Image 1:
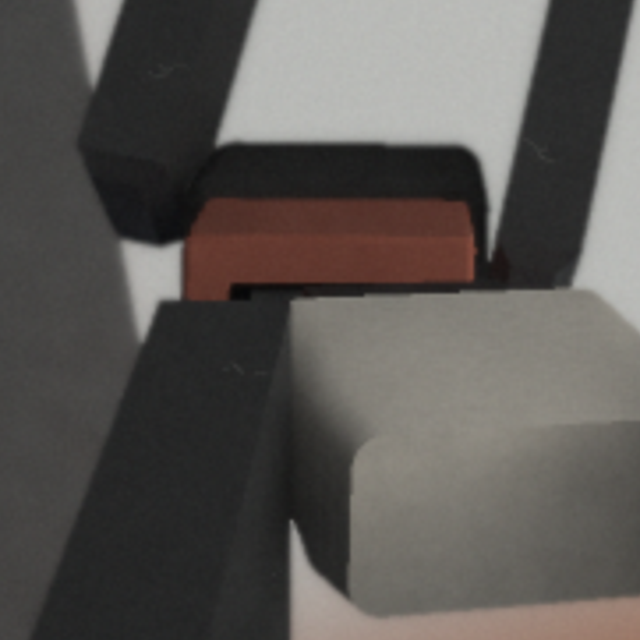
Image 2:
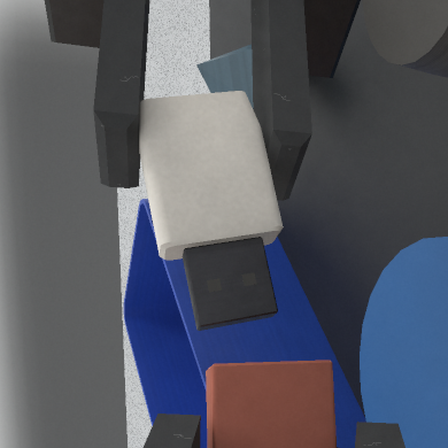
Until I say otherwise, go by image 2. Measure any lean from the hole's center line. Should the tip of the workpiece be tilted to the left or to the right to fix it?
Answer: The tip should be tilted to the left.
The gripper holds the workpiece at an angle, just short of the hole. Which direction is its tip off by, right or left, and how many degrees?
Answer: Right, 10 degrees
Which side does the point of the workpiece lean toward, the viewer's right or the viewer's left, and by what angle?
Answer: The viewer's right, 10°
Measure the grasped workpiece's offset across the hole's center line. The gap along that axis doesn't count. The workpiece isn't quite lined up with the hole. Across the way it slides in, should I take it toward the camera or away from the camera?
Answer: away
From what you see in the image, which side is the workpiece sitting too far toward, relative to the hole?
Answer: The left
